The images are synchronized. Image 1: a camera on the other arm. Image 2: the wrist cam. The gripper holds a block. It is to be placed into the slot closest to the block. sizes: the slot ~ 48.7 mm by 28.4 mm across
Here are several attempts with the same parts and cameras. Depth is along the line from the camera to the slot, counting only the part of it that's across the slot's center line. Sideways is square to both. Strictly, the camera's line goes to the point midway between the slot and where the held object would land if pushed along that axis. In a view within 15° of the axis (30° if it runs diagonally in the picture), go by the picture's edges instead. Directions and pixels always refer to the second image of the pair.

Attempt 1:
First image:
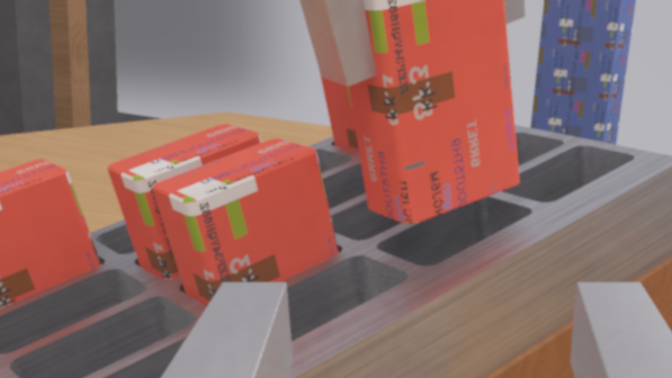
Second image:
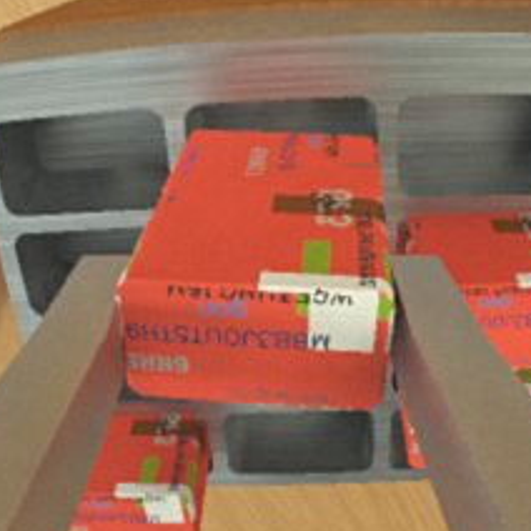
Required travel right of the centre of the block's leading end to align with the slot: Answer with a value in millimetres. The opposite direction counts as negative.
-0.2
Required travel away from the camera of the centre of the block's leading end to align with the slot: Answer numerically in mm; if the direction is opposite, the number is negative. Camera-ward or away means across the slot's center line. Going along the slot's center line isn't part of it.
-3.0
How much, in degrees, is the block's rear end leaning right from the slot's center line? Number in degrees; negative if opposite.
-3
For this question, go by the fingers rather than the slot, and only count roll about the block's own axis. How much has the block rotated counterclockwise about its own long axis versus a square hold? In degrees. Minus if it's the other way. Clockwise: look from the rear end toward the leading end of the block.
0
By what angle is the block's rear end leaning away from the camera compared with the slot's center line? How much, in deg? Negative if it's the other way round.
2
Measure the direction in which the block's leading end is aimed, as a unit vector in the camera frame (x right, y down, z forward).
[0.09, -0.53, 0.84]
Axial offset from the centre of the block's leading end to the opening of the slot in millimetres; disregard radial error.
10.6 mm

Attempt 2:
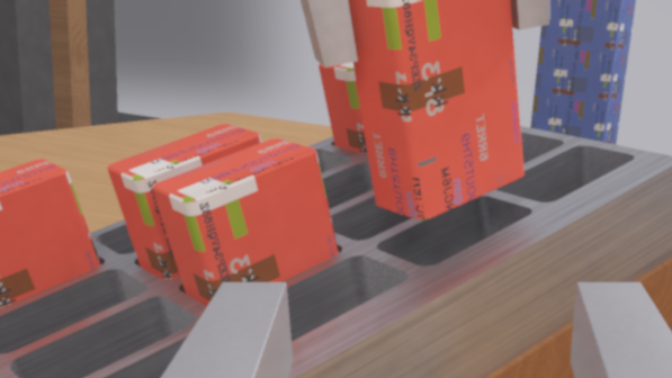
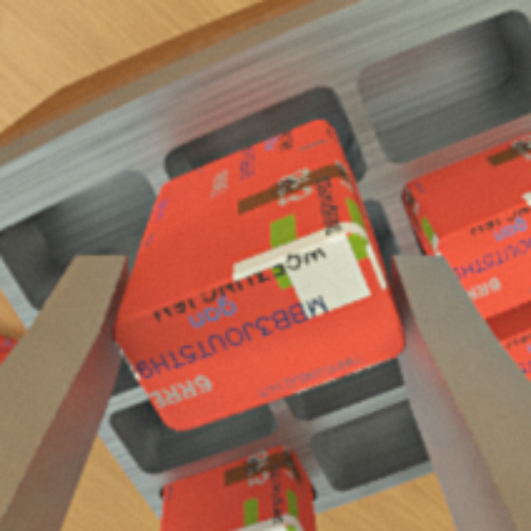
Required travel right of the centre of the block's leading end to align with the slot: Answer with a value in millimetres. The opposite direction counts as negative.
1.9
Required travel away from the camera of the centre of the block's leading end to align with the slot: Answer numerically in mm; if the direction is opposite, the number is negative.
-3.7
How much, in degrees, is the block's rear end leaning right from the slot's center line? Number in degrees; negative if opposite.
-2
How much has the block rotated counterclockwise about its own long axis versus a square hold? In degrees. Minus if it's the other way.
23
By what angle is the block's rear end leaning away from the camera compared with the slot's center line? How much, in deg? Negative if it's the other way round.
1
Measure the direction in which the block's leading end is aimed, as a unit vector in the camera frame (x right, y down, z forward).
[0.00, -0.45, 0.89]
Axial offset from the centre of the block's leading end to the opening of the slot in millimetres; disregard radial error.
11.6 mm

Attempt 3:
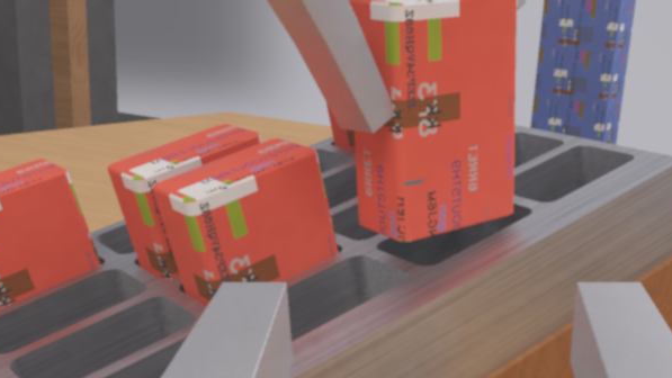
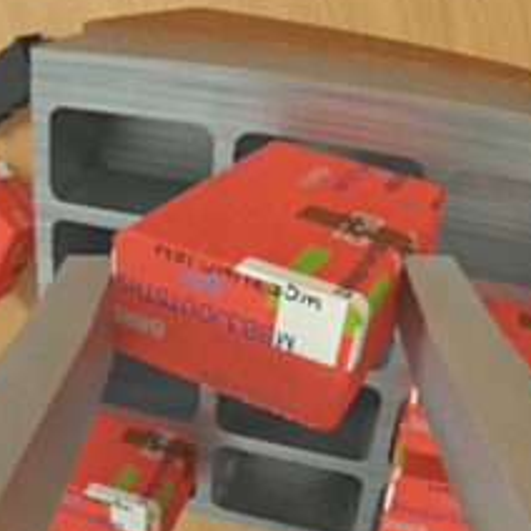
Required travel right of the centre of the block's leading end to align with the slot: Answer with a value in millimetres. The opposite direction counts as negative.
-6.5
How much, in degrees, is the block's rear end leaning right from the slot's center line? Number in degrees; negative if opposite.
-9
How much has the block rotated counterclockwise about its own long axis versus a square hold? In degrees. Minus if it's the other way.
-8
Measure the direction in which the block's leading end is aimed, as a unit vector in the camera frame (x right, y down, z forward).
[0.41, -0.38, 0.83]
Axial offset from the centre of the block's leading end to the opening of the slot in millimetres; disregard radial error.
6.2 mm
